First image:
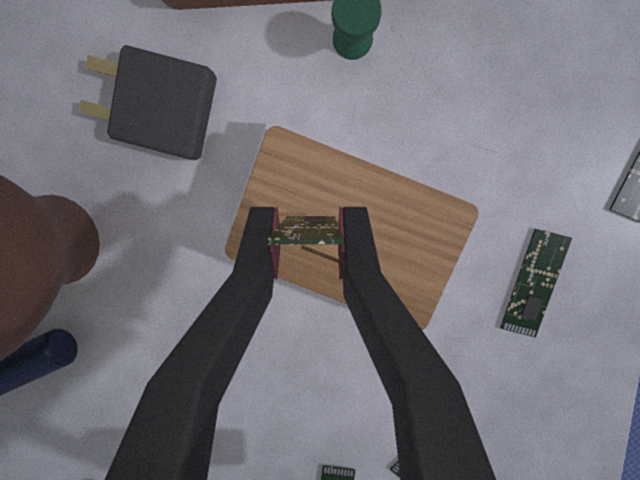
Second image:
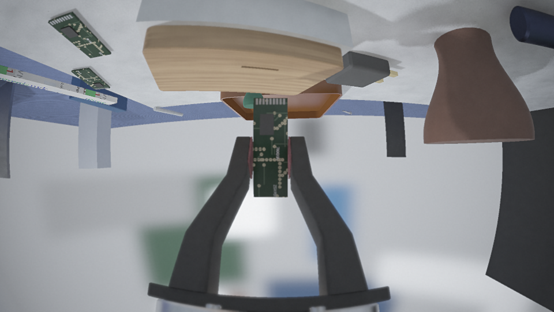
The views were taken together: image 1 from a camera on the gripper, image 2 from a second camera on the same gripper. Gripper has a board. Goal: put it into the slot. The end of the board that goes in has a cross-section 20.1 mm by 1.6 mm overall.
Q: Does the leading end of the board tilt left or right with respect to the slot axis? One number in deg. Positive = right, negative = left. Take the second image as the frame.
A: 2

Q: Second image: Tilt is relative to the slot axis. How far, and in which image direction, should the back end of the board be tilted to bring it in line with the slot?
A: 2° to the right

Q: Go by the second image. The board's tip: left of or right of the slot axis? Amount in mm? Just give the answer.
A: right, 5 mm

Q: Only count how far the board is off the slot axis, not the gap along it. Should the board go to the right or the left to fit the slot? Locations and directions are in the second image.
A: It should go to the left.

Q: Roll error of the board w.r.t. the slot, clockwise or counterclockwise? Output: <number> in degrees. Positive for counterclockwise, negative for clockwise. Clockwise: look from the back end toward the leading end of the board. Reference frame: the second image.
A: 21

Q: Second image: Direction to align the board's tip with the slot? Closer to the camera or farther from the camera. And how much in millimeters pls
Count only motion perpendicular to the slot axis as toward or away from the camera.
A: closer, 18 mm

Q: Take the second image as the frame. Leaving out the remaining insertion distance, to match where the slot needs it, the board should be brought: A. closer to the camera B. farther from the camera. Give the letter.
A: A
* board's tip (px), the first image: (310, 217)
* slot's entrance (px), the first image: (322, 254)
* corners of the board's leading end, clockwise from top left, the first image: (286, 215), (334, 215), (334, 219), (287, 219)
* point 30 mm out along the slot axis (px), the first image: (320, 270)
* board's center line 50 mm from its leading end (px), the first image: (306, 236)
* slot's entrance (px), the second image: (260, 68)
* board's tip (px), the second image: (270, 98)
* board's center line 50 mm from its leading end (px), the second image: (270, 183)
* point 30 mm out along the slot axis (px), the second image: (261, 124)
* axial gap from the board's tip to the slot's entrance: 12 mm
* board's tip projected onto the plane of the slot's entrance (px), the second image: (270, 79)
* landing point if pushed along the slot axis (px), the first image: (312, 215)
